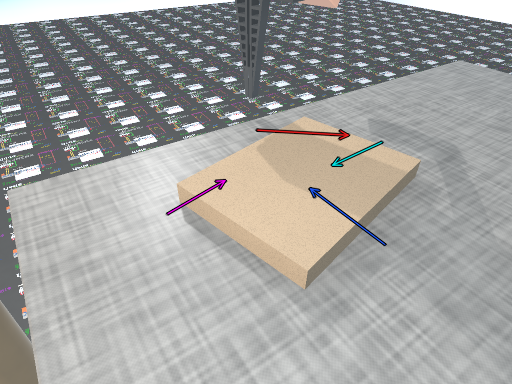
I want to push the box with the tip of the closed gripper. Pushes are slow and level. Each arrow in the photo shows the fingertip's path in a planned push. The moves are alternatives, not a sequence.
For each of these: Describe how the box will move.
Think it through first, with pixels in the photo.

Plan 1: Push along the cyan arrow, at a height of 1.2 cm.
Center of mass: (304, 180)
Path: (381, 142) to (332, 165)
Looking along the push, its line passes 0.1 cm right of the center of mass.
That leaves almost no lever to turn it.
Answer: It slides along with almost no turn.

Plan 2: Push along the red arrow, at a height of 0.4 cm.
Center of mass: (304, 180)
Path: (257, 130) to (348, 135)
Looking along the push, its line passes 11.2 cm left of the center of mass.
Pushing on the left turns it clockwise.
Answer: It slides, and turns clockwise by about 20° (seen from above).
